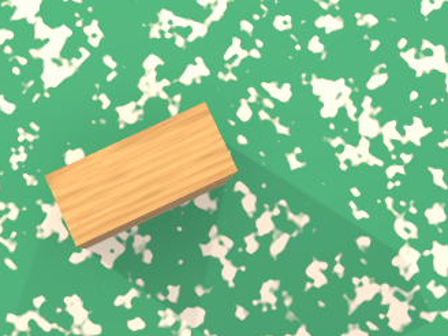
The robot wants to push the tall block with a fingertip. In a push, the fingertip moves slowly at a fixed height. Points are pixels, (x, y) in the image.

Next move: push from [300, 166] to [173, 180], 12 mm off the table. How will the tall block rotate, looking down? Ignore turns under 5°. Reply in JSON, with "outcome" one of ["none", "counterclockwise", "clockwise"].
{"outcome": "none"}
